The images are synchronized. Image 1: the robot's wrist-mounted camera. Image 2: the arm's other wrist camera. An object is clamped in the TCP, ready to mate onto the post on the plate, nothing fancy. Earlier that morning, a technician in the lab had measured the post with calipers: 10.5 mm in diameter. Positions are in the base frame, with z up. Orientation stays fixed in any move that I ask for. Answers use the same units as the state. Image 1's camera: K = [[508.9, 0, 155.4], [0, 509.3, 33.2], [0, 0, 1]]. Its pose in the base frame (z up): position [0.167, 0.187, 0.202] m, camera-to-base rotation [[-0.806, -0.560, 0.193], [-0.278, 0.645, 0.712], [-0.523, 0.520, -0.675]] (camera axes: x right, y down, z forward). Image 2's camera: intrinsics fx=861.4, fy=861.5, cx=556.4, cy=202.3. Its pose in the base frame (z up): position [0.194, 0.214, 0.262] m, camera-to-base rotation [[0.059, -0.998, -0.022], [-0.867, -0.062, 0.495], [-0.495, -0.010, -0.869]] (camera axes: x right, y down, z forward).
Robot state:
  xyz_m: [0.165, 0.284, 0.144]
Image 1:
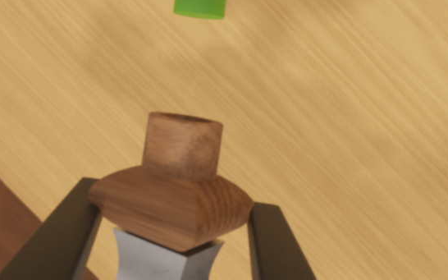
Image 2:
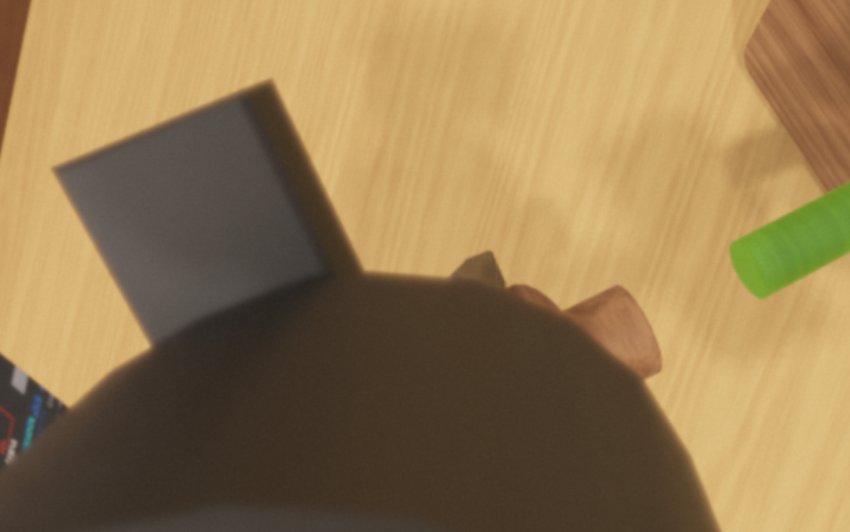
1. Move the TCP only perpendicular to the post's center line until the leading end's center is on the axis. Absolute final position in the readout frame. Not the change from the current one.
[0.165, 0.284, 0.144]
